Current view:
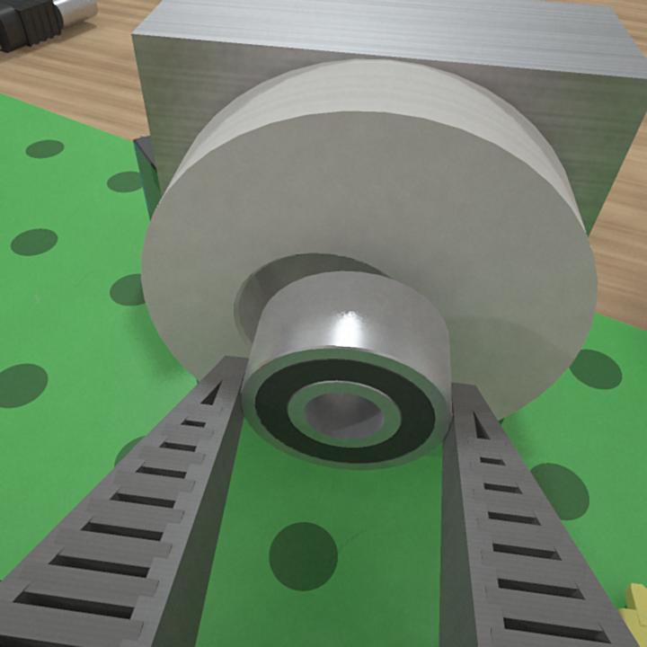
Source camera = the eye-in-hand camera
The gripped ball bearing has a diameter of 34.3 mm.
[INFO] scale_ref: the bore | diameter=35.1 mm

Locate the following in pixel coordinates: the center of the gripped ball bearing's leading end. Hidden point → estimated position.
(352, 342)

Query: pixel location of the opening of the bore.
(324, 325)

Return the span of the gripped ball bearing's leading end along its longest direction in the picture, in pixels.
191 px

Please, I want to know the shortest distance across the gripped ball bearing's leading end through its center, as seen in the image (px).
126 px

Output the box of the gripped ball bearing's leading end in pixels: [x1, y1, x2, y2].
[259, 271, 449, 399]

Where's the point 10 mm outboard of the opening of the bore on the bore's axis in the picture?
(318, 363)

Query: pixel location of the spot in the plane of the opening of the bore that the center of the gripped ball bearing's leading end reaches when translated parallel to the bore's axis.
(356, 308)

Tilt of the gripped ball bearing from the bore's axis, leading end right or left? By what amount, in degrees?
0°

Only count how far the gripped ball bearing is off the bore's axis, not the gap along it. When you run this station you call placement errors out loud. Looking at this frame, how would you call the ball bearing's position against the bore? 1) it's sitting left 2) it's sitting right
2

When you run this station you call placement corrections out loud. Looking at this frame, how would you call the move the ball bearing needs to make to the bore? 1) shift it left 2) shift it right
1

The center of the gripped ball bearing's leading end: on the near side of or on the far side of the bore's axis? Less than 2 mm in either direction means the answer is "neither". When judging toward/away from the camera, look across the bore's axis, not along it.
Near side

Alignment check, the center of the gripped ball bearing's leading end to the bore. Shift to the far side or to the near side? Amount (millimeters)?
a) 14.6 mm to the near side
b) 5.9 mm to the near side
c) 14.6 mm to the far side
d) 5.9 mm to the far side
d

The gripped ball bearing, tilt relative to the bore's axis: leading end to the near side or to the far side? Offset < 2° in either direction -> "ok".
ok
